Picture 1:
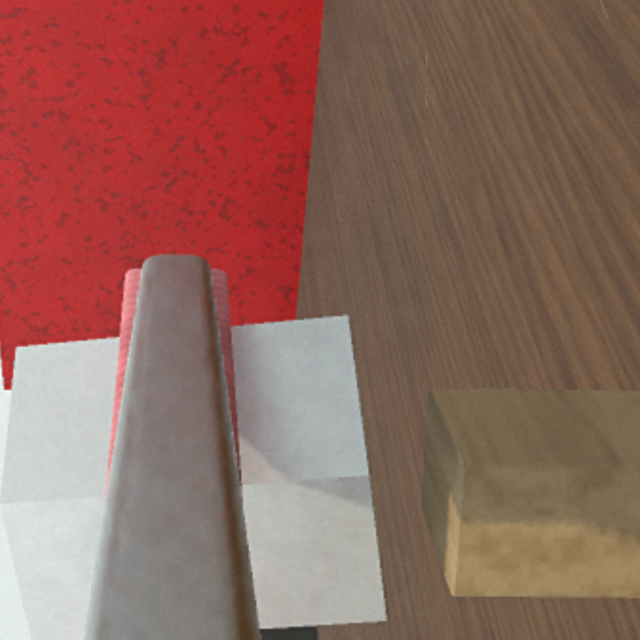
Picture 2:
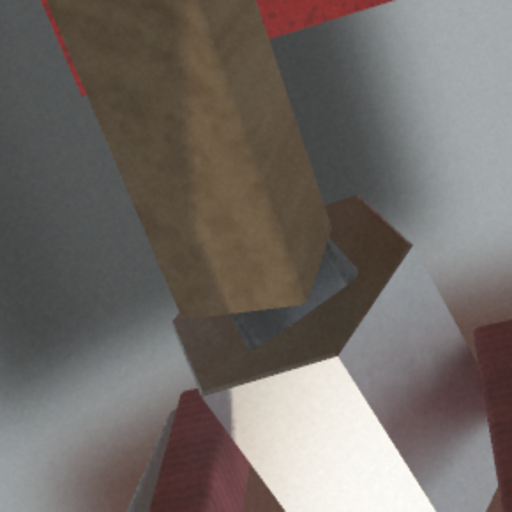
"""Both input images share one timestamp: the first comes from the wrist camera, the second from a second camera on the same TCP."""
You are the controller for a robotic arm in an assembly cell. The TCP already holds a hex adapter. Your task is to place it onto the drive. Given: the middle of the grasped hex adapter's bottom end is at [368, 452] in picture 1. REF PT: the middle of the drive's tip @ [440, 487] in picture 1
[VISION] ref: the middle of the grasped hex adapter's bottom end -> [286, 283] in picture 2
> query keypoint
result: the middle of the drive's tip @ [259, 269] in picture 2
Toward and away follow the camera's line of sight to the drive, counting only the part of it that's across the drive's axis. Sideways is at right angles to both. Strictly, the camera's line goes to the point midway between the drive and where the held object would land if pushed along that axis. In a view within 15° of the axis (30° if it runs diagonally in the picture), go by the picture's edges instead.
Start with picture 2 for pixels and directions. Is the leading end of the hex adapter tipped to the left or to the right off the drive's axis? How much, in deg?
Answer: left, 10 degrees

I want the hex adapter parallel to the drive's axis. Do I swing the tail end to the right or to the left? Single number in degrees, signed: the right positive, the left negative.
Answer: -10

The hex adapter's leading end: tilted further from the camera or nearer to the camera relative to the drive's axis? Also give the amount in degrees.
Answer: 0 degrees

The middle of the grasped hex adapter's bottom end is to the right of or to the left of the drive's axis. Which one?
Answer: right

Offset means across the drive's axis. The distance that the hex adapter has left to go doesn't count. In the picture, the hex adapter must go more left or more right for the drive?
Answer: More left

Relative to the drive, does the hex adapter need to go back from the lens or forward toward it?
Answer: Forward toward the lens, 5 mm.

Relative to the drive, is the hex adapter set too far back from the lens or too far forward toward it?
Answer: Too far back from the lens, 5 mm.

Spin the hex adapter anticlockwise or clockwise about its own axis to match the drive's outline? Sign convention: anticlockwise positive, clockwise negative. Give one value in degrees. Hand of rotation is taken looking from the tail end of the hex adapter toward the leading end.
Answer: 34
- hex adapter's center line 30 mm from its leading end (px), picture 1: [50, 478]
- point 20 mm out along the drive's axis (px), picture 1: [211, 485]
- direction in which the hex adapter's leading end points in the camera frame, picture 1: [0.99, -0.12, -0.12]
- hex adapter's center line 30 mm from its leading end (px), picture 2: [402, 467]
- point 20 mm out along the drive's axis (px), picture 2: [317, 423]
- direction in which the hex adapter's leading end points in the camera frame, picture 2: [-0.42, -0.82, -0.40]
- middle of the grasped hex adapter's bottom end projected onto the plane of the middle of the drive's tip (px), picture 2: [270, 240]
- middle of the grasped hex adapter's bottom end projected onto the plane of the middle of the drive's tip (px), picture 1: [428, 453]
